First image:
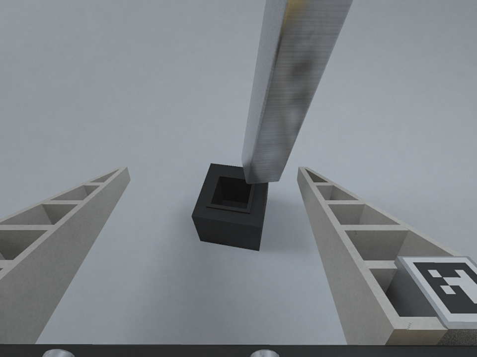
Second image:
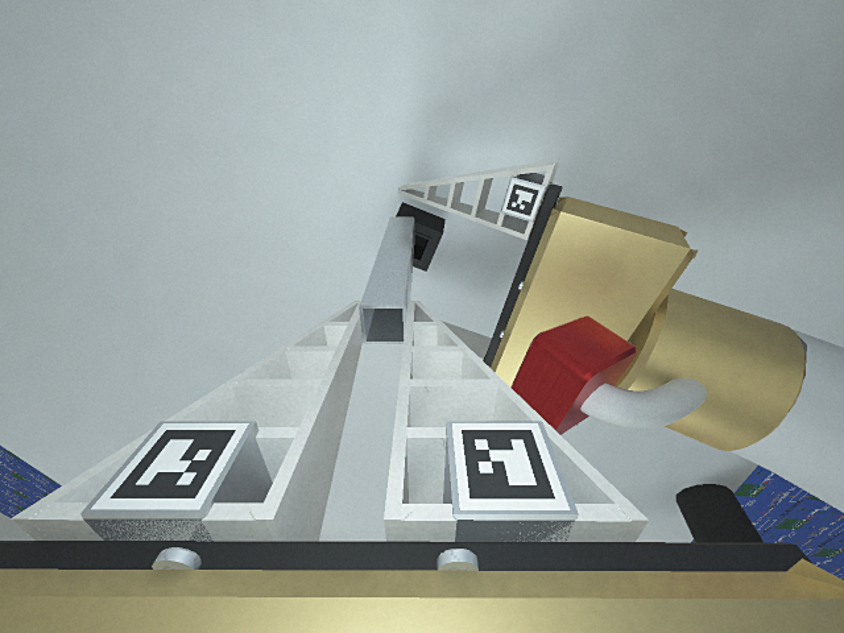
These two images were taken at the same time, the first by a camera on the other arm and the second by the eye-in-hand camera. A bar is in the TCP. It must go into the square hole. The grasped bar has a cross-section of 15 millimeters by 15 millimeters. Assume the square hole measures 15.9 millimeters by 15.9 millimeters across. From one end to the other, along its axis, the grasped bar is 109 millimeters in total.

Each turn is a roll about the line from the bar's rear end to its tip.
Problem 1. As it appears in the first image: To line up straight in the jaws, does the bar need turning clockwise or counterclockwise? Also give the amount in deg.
0 degrees
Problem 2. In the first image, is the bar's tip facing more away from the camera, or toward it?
Away
